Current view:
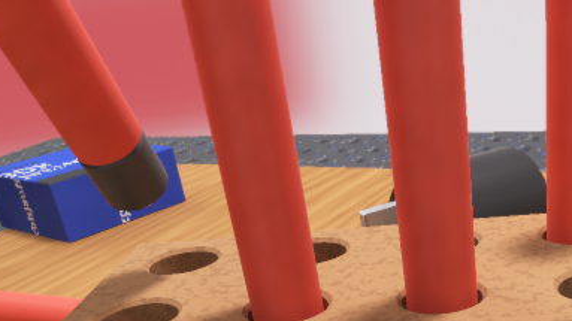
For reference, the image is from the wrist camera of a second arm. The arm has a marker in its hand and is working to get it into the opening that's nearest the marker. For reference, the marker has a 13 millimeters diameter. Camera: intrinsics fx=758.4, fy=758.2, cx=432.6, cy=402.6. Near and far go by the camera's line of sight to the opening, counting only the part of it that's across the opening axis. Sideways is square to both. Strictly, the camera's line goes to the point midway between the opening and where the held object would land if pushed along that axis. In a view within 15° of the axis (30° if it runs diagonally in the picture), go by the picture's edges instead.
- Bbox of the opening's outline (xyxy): [147, 247, 217, 273]
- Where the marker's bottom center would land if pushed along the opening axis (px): (162, 272)
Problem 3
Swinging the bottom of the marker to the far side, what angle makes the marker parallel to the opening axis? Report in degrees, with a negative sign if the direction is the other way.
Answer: -27.3
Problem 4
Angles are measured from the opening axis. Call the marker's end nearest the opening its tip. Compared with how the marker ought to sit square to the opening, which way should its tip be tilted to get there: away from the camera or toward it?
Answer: Toward it
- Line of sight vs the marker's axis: 51.0°
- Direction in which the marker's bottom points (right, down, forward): [0.11, 0.47, 0.87]
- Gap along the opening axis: 18 mm
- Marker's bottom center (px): (138, 189)
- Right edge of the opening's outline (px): (217, 253)
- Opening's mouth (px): (183, 260)
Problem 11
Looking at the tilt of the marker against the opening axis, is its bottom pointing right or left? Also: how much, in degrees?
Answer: 12.7° right
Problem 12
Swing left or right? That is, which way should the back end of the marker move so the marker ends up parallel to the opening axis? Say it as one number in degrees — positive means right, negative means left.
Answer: 12.7
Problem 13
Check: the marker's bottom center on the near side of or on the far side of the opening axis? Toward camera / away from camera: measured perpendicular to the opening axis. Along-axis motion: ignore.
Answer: Near side
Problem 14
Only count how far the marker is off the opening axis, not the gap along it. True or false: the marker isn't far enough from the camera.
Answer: True
